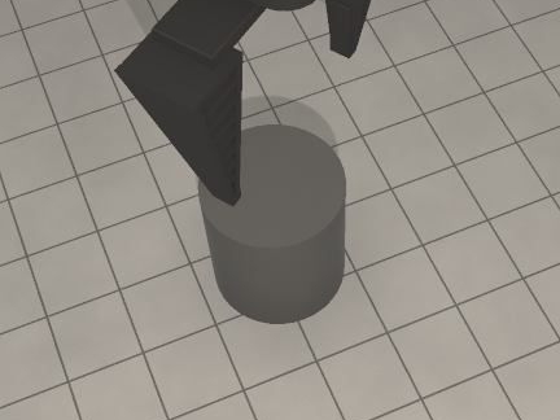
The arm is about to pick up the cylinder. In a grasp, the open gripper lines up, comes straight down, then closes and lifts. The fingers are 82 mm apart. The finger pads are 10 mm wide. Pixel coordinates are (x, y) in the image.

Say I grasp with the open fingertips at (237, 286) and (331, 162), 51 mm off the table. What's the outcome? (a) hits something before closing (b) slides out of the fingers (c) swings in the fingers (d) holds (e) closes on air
d
